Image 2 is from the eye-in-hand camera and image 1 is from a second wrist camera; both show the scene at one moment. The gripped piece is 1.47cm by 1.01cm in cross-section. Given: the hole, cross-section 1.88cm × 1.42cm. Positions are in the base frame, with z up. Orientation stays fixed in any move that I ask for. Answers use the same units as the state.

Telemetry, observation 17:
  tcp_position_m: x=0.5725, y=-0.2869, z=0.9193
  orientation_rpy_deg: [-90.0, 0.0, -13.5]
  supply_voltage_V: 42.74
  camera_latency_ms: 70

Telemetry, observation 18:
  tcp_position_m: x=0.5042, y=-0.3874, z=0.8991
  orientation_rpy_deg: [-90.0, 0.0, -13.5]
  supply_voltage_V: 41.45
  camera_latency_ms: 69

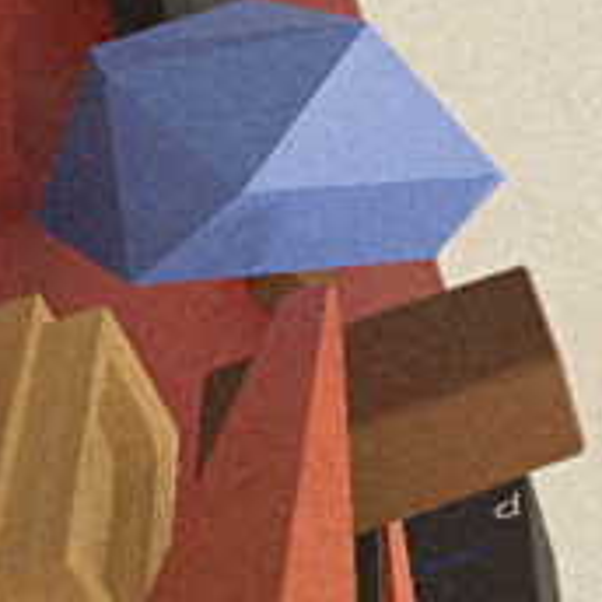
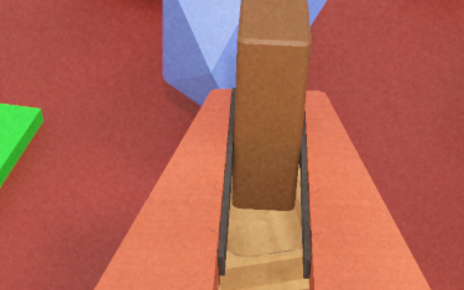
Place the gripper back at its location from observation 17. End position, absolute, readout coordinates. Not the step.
x=0.5725, y=-0.2869, z=0.9193
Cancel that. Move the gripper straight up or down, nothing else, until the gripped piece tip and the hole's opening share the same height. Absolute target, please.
x=0.5042, y=-0.3874, z=0.8916
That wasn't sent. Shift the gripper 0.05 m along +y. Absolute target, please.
x=0.5042, y=-0.3374, z=0.8991
